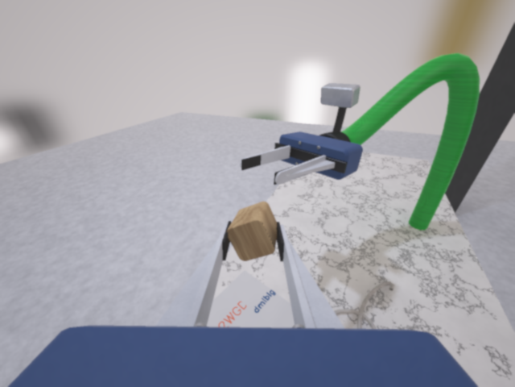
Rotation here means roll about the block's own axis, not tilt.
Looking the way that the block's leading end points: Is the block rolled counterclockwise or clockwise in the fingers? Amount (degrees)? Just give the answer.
Counterclockwise, 25.4°
